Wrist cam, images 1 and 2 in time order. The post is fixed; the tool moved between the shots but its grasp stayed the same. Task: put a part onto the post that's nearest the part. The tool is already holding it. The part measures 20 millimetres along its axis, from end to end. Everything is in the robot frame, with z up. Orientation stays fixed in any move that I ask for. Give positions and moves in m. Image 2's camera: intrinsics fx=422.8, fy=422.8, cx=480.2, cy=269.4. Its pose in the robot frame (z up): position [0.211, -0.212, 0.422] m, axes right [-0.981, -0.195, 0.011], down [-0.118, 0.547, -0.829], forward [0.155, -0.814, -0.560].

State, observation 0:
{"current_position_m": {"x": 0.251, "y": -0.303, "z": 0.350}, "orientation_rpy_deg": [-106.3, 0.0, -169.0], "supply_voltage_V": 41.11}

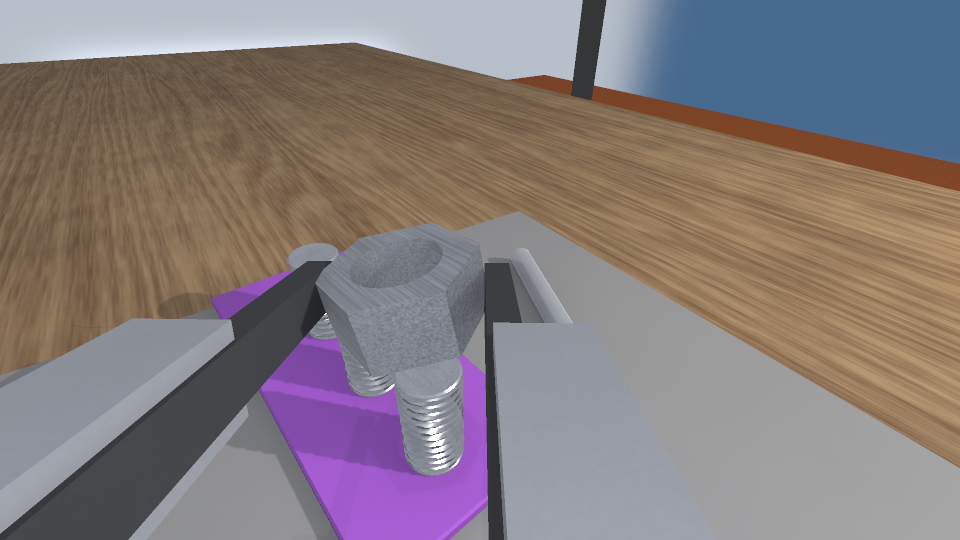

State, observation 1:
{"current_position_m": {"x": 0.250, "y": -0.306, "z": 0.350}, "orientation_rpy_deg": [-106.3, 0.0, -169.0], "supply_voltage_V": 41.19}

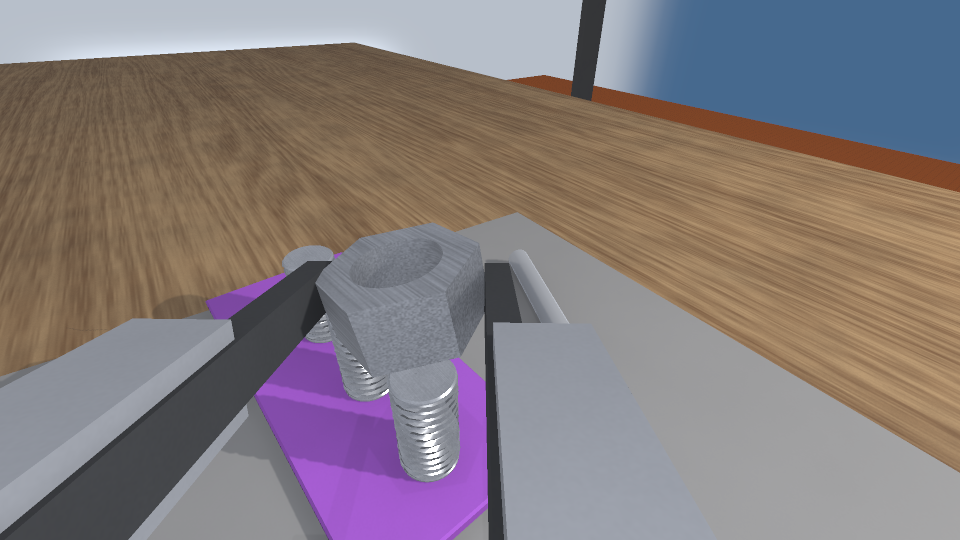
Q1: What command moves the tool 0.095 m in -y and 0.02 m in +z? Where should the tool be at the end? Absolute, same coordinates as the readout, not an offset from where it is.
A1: {"x": 0.250, "y": -0.401, "z": 0.370}
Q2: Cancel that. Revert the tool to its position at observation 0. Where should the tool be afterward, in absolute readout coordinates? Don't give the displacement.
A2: {"x": 0.251, "y": -0.303, "z": 0.350}
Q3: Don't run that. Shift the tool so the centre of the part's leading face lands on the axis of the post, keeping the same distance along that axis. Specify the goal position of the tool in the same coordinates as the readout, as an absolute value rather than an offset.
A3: {"x": 0.251, "y": -0.311, "z": 0.350}
